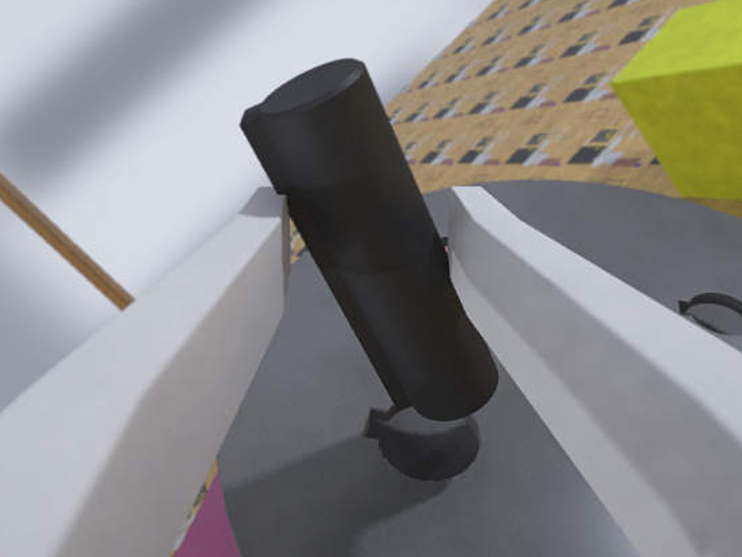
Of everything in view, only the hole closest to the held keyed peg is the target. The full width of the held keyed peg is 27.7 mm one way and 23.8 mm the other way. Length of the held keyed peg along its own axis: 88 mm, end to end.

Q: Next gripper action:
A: Tilt the held keyed peg's back end 21.1° to the right and 3.7° toward the viewer, pivoting on its tip. Twist it 17.4° clockwise, as seen from its back end. Shift the held keyed peg 6.4 mm to the left and 4.2 mm toward the viewer. Then slide it straight in.
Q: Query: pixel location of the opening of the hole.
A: [428, 434]
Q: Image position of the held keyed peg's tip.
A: [454, 387]
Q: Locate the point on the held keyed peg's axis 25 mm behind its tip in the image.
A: [420, 316]
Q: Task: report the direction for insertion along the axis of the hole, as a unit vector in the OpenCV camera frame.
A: [0.07, 0.79, 0.60]
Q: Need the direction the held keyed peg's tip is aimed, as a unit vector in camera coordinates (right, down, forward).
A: [0.41, 0.79, 0.45]
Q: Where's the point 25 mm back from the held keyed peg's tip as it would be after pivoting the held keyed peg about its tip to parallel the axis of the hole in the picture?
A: [458, 318]
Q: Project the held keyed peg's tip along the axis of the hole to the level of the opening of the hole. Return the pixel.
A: [452, 423]
